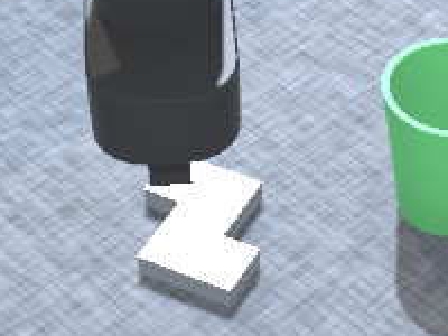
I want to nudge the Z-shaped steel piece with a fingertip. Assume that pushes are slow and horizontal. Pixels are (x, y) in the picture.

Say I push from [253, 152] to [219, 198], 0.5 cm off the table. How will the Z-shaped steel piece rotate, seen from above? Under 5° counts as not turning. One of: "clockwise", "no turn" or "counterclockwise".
no turn
